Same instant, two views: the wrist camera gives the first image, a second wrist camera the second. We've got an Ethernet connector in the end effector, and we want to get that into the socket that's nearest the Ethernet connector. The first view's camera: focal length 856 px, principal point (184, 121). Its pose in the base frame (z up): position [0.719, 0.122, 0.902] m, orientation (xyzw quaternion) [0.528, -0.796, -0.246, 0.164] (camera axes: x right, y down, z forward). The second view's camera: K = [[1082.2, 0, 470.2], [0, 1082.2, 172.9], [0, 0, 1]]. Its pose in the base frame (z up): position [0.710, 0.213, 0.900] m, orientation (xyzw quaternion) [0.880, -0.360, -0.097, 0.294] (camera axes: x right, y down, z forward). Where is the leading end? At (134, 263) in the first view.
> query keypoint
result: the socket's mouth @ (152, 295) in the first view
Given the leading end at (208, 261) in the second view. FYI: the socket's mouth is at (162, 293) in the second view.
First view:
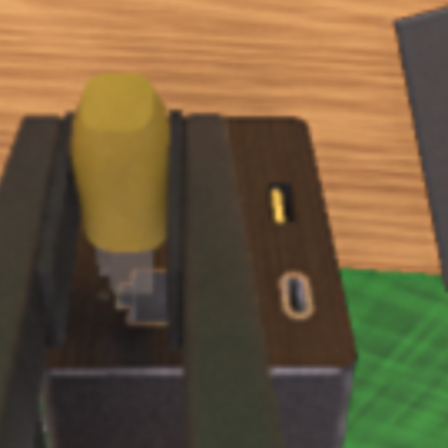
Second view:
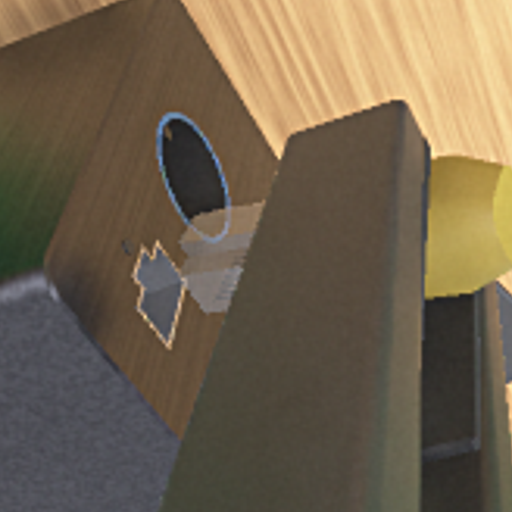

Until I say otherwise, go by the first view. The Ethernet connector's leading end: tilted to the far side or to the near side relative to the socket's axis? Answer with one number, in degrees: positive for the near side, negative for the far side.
-15.0
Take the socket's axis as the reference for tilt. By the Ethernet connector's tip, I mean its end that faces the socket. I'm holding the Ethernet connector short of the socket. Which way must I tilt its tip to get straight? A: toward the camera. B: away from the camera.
A
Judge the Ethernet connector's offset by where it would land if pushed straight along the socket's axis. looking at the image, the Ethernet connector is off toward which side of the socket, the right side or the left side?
the left side
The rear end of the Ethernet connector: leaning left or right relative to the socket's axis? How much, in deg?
left, 1.3°
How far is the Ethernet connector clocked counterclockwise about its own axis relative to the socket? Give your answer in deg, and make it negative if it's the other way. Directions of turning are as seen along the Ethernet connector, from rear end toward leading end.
0.0
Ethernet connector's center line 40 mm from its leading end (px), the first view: (117, 106)
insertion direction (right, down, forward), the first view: [0.01, 0.82, 0.57]
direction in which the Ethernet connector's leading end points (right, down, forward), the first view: [0.01, 0.65, 0.76]
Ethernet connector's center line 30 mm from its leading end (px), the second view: (422, 228)
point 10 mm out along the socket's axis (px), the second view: (232, 270)
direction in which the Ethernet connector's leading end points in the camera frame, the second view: [-0.91, 0.15, 0.39]
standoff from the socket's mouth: 8.2 mm
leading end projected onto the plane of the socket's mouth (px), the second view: (150, 280)
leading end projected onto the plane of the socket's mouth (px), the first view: (135, 297)
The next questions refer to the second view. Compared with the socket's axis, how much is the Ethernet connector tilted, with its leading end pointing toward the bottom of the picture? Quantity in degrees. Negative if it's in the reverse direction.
-8.4
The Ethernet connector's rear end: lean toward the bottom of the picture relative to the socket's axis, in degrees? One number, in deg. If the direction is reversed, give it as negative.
8.4
